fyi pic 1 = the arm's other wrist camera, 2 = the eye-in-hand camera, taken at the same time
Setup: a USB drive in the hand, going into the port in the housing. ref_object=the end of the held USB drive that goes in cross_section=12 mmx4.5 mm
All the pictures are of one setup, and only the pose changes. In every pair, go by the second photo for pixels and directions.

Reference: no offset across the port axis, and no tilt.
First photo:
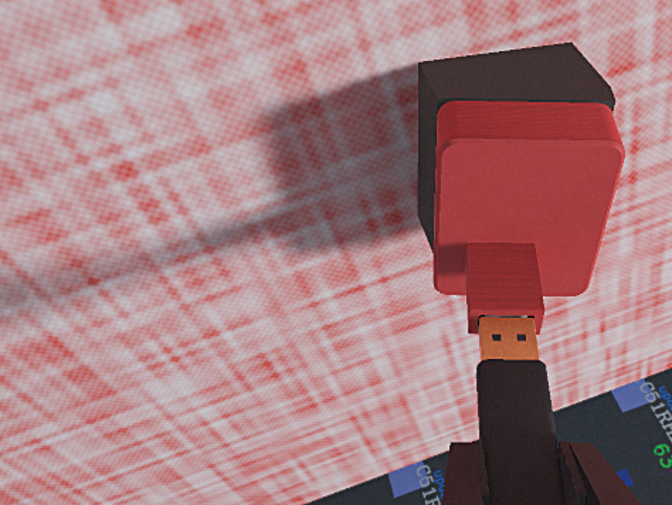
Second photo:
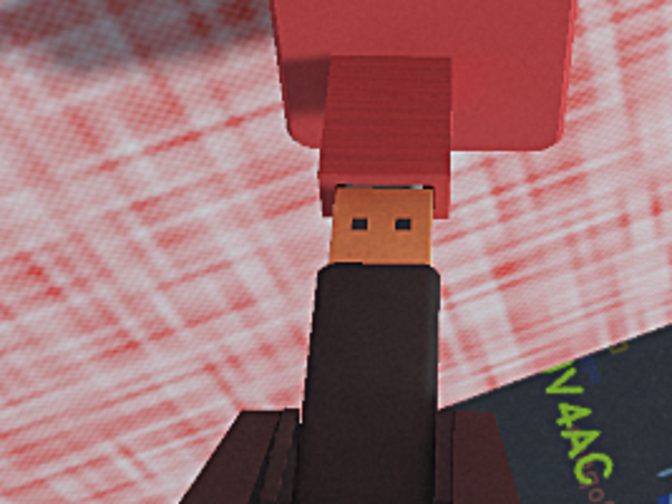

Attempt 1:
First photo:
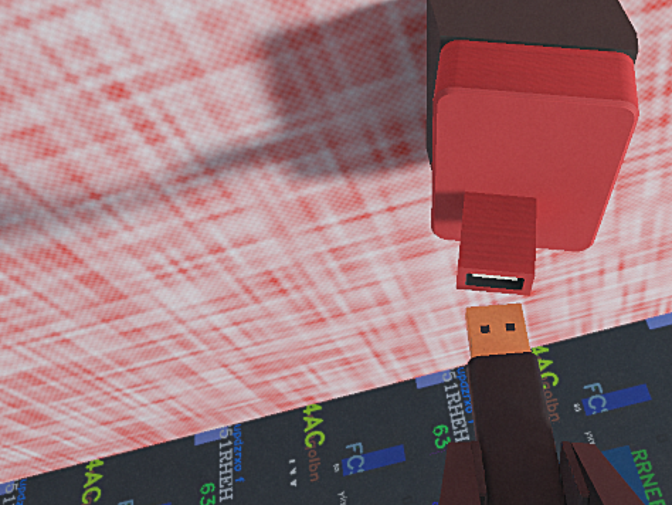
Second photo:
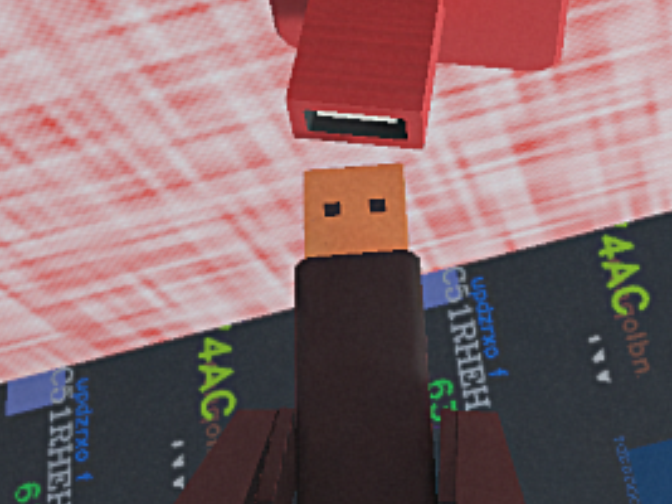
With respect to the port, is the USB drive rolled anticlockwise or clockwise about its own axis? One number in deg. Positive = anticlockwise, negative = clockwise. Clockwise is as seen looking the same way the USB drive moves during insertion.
0
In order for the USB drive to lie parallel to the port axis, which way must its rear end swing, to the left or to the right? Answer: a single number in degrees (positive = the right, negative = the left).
-11

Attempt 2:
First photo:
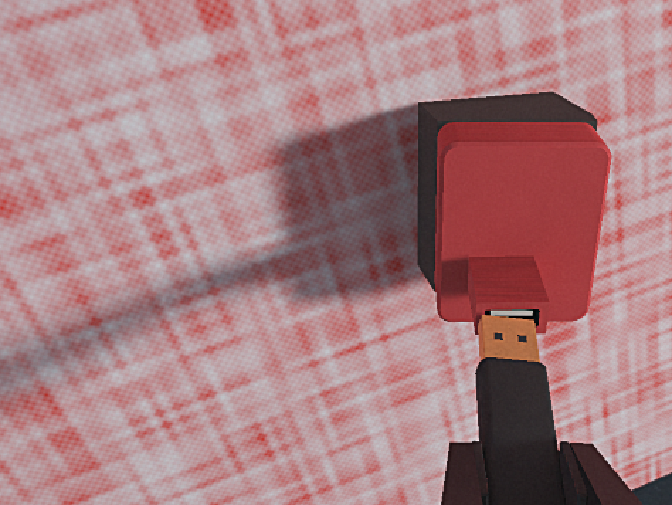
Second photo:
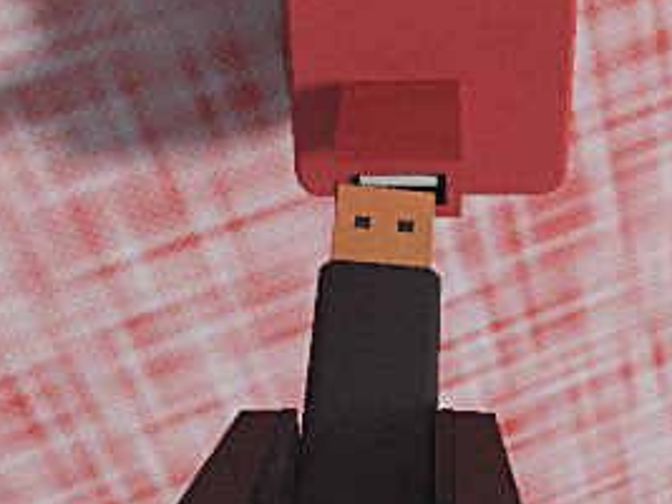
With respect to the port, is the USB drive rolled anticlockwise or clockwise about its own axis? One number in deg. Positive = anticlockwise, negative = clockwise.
-8
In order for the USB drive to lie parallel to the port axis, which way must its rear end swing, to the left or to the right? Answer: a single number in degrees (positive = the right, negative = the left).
1
